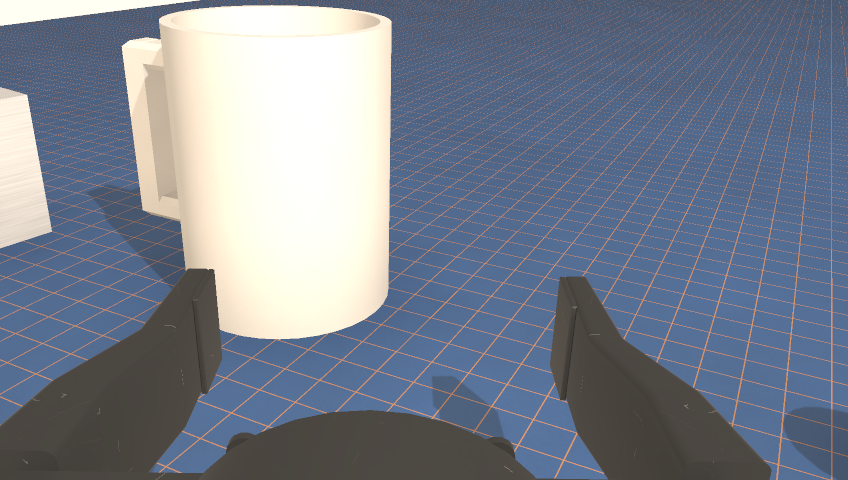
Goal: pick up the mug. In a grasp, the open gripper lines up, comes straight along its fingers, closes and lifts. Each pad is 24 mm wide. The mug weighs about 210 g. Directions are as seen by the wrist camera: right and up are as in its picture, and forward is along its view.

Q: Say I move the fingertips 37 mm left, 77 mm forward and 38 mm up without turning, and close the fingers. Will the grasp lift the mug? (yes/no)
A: yes

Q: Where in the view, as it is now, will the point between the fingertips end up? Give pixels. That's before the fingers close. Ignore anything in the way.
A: [287, 180]

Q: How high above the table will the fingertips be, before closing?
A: 45 mm
